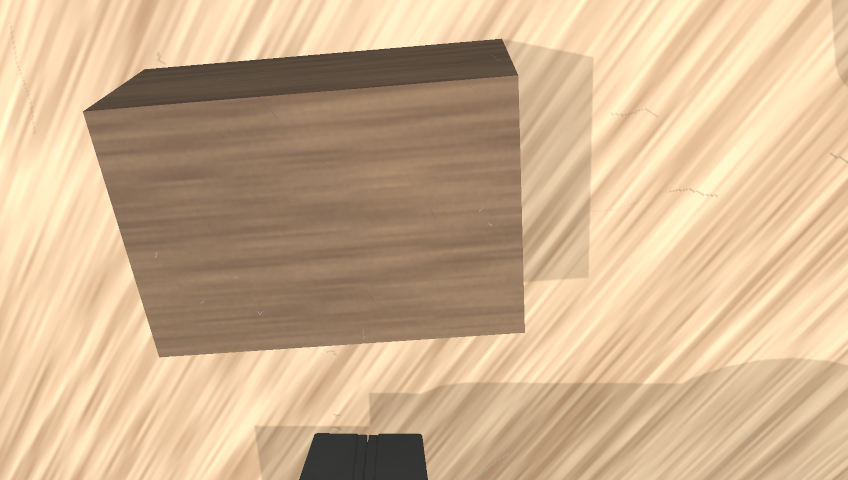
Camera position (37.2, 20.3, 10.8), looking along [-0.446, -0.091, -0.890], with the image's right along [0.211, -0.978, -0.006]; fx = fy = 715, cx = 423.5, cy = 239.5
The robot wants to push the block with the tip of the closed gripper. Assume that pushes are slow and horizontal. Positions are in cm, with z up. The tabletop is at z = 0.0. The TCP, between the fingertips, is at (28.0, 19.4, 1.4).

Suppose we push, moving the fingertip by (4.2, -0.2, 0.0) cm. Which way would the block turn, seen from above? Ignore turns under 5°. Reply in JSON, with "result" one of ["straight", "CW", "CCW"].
{"result": "CCW"}
